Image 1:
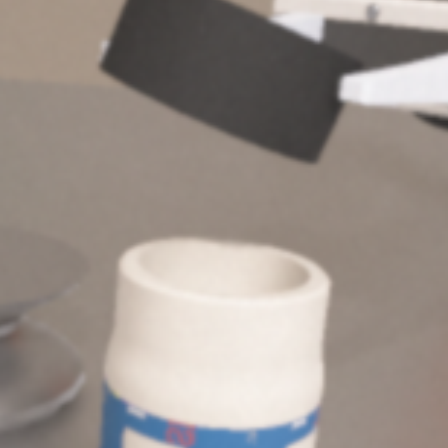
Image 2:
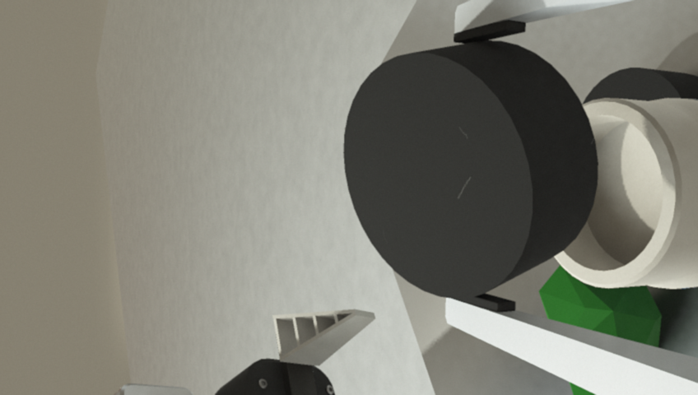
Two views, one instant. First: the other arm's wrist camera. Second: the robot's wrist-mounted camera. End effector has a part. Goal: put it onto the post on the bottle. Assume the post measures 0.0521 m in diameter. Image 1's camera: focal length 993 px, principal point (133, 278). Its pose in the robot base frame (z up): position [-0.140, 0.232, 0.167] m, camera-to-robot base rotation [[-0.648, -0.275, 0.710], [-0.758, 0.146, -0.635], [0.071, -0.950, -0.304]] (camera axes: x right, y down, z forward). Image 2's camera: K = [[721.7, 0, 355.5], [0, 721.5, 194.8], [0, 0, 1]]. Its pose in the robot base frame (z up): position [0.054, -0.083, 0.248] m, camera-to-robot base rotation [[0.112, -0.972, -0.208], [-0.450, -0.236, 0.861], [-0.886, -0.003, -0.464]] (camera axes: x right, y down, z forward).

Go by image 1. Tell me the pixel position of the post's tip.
(224, 266)

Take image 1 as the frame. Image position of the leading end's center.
(207, 114)

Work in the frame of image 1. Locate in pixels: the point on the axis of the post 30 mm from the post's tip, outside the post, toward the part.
(236, 145)

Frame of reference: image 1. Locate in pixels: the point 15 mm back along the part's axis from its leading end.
(233, 55)

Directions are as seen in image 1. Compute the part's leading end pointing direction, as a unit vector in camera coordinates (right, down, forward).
[-0.39, 0.89, 0.25]

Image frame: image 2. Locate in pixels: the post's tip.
(597, 193)

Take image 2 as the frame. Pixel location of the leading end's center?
(494, 156)

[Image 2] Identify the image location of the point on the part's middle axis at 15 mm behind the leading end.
(455, 169)

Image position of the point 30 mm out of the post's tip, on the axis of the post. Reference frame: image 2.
(511, 192)

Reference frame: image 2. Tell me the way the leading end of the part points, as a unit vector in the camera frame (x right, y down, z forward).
[0.74, -0.24, 0.63]

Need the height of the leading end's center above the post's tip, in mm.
36 mm

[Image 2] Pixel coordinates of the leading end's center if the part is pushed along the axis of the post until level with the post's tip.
(599, 160)

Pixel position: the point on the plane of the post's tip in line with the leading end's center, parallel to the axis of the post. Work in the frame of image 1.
(194, 257)

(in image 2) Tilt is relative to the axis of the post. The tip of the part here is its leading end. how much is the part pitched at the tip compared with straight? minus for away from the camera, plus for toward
-13°

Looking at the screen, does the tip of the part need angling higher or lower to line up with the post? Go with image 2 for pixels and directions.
Lower

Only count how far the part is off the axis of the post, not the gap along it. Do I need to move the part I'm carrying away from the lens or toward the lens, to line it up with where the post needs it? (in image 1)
I need to move it toward the lens.

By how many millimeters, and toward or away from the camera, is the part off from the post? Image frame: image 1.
5 mm away from the camera.

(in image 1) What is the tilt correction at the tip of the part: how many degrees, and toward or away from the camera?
4° away from the camera

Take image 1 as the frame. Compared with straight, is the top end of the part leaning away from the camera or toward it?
Away
